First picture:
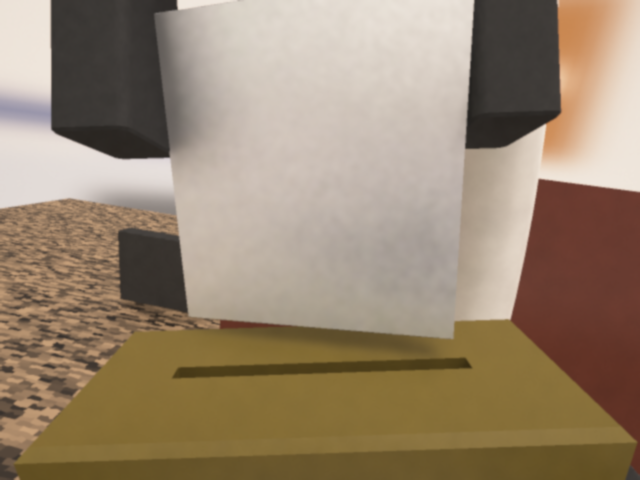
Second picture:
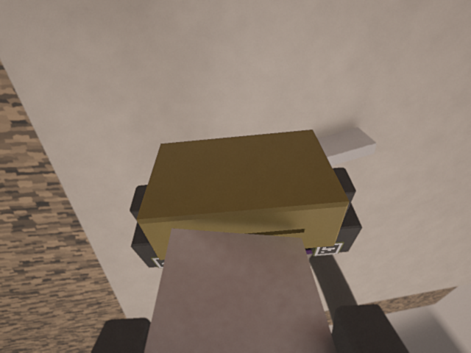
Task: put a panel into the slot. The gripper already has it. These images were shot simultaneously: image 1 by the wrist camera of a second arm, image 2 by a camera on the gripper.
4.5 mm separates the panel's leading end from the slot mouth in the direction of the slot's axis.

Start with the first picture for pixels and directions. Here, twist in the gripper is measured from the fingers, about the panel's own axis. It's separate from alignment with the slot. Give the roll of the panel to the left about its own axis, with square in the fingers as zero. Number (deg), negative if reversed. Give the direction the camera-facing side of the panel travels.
+11.3
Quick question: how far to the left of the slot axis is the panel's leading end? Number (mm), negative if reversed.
+2
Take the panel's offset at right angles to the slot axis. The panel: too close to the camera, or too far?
Too far
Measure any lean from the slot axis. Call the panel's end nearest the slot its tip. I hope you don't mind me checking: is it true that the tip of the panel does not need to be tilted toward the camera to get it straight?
Yes
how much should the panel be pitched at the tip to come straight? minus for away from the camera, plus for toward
-5.4°
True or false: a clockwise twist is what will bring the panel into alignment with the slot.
False
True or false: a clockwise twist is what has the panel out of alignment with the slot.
True
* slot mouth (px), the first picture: (322, 367)
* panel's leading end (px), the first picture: (310, 324)
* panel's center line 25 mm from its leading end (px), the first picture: (305, 201)
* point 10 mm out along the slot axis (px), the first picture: (320, 320)
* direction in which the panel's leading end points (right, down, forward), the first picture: [0.03, 0.98, 0.21]
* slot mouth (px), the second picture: (243, 235)
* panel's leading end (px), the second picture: (238, 234)
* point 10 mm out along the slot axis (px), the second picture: (245, 255)
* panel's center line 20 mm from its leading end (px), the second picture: (240, 280)
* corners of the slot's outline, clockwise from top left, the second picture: (182, 238), (305, 228), (304, 232), (184, 242)
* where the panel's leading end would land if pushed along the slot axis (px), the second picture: (237, 225)
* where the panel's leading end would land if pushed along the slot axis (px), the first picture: (311, 343)
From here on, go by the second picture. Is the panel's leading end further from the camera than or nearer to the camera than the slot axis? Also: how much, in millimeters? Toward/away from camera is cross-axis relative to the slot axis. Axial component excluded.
nearer, 7 mm
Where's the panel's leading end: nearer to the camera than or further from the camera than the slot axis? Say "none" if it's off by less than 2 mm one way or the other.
nearer
